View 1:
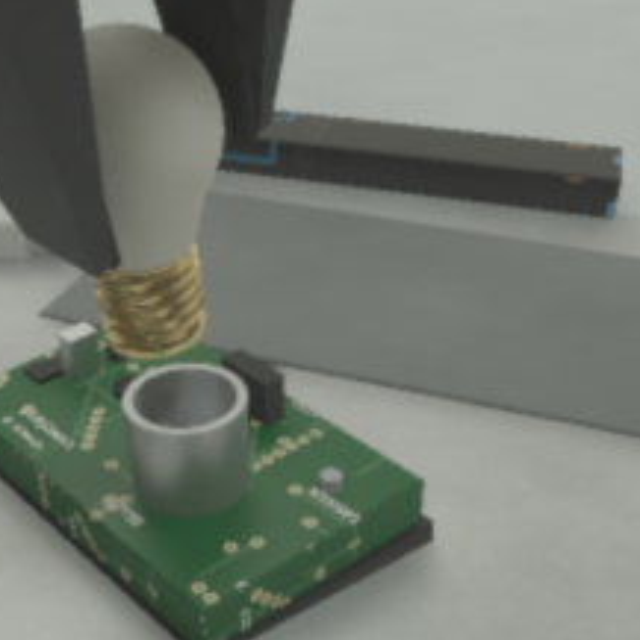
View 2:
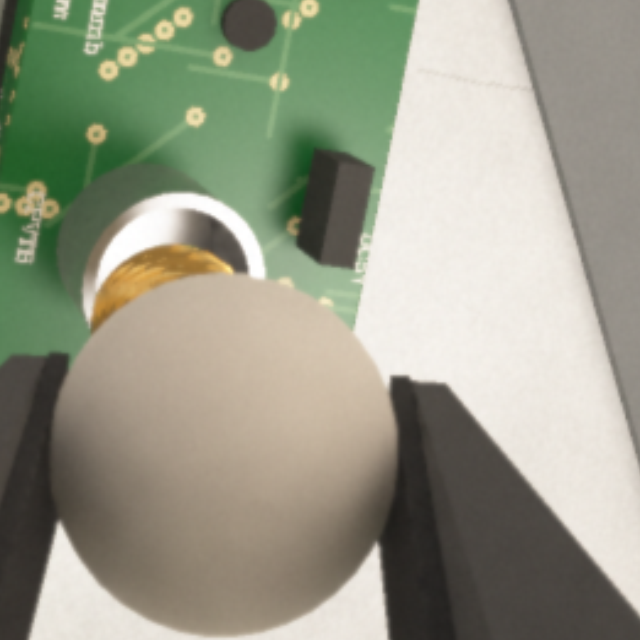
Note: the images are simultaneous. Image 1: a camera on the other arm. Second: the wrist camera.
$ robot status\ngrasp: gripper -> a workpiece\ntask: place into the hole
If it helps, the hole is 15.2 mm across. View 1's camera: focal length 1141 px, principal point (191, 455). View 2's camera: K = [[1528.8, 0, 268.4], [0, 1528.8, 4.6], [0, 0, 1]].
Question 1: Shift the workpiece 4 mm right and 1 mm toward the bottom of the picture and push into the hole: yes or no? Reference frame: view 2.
No. Tilt the workpiece's back end 6° right, pivoting on its leading end. Then make that move, and push it straight in.

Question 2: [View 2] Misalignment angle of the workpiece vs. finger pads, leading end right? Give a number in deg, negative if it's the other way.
-11

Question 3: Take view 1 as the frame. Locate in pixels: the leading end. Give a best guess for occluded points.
(155, 330)

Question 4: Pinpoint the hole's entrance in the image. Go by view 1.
(184, 397)

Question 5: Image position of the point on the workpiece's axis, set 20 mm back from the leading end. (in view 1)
(133, 199)

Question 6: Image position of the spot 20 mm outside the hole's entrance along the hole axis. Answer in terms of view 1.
(175, 273)

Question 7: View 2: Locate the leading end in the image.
(167, 317)

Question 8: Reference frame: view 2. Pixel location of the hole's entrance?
(174, 285)

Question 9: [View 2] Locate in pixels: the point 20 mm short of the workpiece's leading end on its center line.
(203, 400)

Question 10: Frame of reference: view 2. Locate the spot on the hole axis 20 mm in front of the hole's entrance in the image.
(231, 349)

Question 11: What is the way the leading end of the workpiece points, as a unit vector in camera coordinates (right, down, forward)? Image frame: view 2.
[-0.20, -0.11, 0.97]

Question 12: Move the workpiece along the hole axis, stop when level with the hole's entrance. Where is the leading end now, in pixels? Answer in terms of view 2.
(136, 278)

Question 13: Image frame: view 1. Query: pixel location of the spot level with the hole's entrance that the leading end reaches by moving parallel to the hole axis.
(162, 407)
